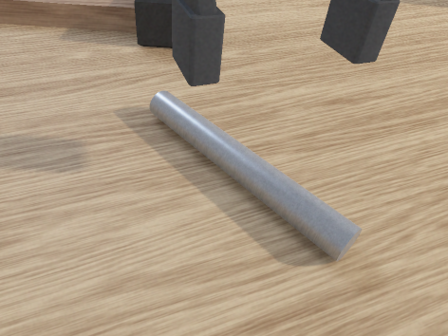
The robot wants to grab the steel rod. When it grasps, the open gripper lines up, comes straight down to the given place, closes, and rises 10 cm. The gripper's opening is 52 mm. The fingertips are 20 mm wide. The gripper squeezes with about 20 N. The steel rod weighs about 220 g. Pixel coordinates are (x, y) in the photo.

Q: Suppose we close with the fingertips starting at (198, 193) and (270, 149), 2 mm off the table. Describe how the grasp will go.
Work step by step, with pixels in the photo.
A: Way in: clear.
The fingers overlap it by 14 mm from their tips.
Width at the pads: 16 mm
Once gripped, the pads press on it head-on.
Weight: about 220 g
Center of mass: (235, 159), 2 mm horizontally from the middle of where it's gripped
The pads can hold that.
Answer: It's held firmly, and lifts cleanly.
